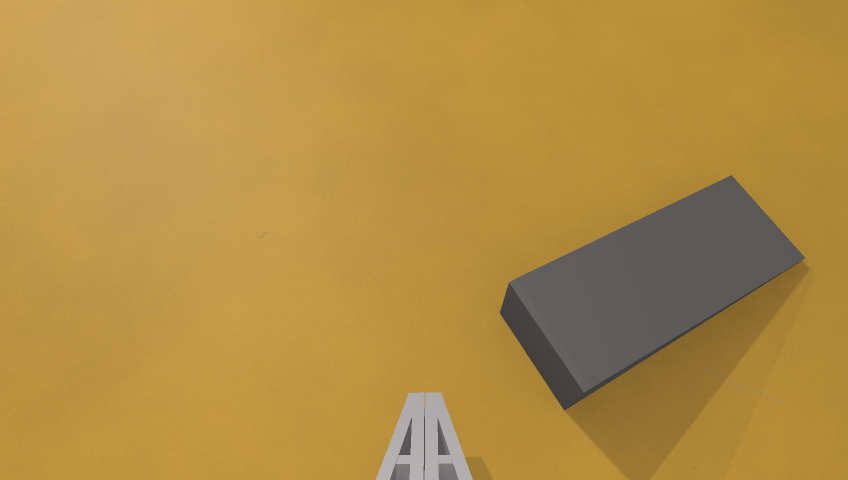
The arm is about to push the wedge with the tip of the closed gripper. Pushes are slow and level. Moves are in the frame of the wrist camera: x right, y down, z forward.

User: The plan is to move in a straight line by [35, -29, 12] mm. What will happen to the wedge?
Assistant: It slides, and turns clockwise by about 15° (seen from above).
